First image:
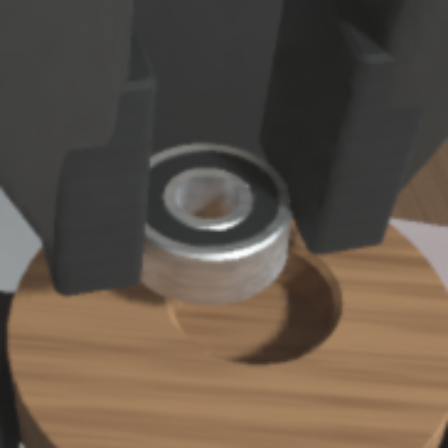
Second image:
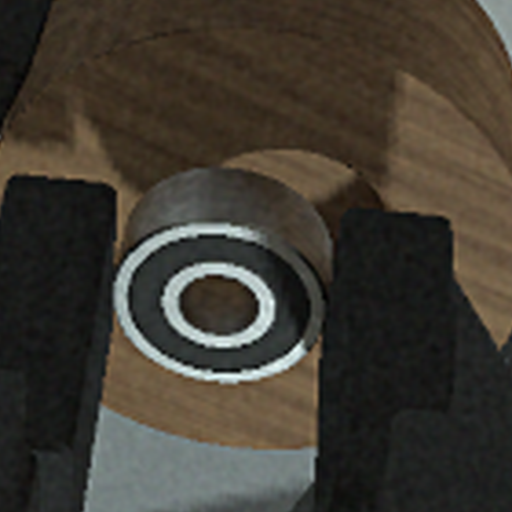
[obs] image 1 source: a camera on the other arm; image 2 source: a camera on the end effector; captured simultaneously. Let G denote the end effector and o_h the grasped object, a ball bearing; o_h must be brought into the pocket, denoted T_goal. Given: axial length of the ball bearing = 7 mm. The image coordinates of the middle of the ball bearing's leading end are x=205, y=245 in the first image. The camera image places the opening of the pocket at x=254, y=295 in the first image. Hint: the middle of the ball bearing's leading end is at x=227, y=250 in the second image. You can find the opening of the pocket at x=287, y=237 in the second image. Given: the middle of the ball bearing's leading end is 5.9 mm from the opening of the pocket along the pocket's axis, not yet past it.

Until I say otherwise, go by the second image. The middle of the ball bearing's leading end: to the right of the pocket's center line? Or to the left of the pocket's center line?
Left
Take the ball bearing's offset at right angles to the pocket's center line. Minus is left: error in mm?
-4.7 mm
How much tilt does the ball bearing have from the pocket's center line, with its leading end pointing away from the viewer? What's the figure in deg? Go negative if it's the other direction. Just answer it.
0.7
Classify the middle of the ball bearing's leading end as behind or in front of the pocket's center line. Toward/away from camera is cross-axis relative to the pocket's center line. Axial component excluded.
In front
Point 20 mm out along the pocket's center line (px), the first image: x=269, y=148
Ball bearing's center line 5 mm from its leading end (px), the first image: x=207, y=208
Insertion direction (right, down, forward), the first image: [-0.06, 0.65, 0.76]
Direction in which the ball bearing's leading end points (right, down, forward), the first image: [-0.06, 0.66, 0.75]
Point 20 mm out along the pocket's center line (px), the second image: x=267, y=413
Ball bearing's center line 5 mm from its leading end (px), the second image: x=220, y=292
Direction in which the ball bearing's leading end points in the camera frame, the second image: [0.08, -0.59, 0.80]
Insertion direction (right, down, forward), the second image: [0.09, -0.60, 0.79]
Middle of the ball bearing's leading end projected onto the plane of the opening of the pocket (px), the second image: x=234, y=203
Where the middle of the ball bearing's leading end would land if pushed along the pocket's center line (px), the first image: x=203, y=284
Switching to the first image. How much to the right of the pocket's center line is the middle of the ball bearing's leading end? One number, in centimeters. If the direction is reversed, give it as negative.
-0.54
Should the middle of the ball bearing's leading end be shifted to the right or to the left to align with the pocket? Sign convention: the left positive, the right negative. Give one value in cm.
-0.54
